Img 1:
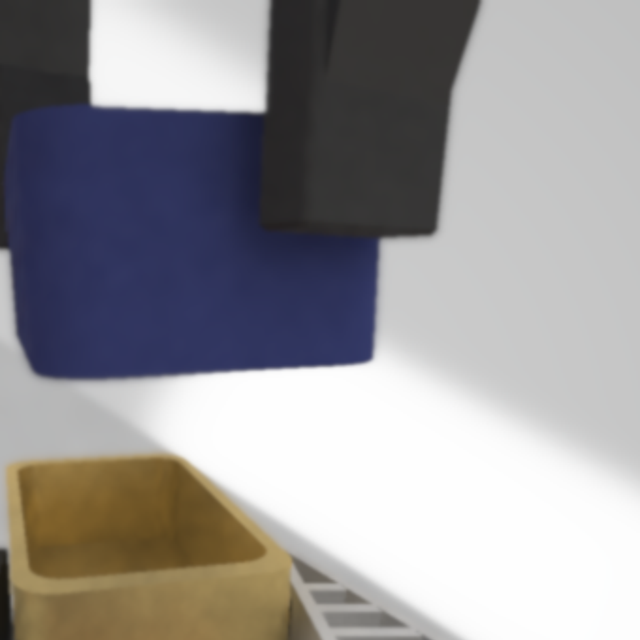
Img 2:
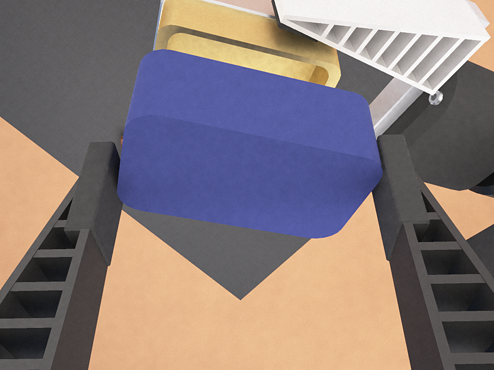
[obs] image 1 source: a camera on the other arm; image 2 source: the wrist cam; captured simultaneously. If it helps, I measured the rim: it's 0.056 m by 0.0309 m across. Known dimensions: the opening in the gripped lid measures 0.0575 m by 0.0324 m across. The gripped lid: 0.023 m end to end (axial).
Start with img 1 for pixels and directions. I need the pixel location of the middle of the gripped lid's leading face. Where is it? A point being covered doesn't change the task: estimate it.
[158, 345]
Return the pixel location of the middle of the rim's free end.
[121, 503]
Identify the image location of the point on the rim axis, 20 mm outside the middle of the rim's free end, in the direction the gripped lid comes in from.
[118, 359]
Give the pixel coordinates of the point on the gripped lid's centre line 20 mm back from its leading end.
[154, 185]
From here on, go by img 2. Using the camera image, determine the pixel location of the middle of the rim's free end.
[242, 86]
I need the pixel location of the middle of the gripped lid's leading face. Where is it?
[246, 121]
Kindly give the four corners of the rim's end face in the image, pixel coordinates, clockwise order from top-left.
[159, 21], [346, 67], [308, 137], [145, 103]
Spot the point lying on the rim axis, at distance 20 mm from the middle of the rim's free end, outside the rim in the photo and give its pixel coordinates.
[241, 131]
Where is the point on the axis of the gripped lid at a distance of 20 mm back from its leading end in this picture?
[246, 178]
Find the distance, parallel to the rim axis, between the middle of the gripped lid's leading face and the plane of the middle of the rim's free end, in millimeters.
21.7 mm
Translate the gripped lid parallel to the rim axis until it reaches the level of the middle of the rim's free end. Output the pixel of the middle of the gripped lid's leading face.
[247, 72]
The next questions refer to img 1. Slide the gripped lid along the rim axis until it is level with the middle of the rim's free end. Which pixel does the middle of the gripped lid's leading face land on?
[159, 500]
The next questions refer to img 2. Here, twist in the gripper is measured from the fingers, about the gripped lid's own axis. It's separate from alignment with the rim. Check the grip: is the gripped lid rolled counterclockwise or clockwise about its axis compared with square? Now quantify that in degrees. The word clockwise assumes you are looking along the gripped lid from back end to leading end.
Clockwise, 18°
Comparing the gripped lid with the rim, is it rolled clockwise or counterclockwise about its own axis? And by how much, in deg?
0°
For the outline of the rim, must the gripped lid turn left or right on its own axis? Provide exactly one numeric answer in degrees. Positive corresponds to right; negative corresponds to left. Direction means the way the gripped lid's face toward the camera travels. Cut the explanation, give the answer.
0
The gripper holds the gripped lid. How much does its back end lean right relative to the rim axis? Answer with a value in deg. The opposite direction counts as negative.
0
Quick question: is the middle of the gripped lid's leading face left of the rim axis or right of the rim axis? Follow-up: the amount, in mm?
Right, 1.5 mm
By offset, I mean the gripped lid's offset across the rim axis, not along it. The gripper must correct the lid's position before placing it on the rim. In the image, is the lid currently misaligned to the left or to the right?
To the right
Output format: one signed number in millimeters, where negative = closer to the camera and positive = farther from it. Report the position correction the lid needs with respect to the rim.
5.2
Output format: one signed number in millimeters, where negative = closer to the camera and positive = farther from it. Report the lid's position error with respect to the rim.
-5.2
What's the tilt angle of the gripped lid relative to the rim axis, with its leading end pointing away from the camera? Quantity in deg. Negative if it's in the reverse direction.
-1
